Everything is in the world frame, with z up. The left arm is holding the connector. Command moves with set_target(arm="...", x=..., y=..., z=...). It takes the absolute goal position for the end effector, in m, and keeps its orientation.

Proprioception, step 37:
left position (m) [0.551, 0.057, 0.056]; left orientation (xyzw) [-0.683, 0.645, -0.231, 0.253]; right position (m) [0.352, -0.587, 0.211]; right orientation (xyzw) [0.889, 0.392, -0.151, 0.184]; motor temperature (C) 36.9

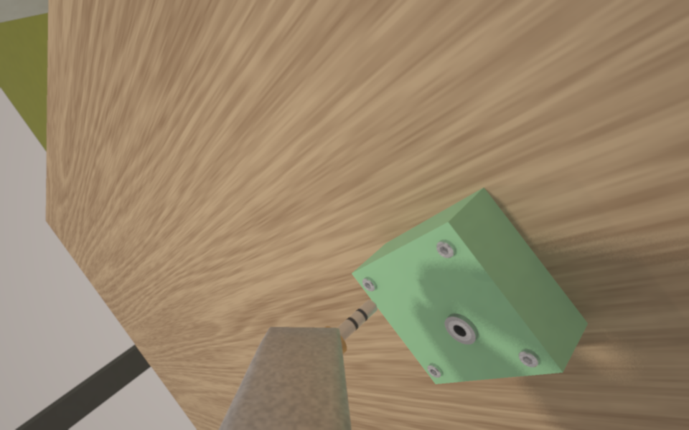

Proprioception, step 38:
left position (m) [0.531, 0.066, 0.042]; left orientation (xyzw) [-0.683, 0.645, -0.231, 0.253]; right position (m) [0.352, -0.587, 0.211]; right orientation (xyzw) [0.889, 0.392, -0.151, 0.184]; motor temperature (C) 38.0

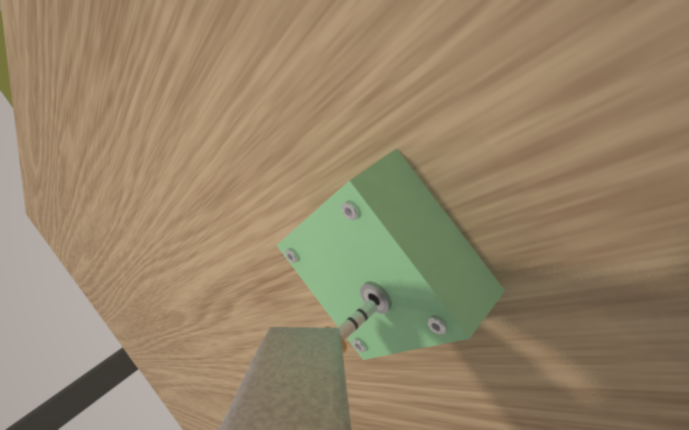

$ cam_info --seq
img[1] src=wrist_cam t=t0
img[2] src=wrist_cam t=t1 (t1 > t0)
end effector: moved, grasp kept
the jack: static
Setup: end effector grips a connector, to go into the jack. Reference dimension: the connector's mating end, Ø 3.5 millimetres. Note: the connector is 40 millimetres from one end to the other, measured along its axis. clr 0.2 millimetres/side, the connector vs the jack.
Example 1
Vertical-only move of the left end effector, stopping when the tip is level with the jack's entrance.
set_target(arm="left", x=0.531, y=0.066, z=0.041)
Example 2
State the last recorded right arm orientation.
[0.889, 0.392, -0.151, 0.184]
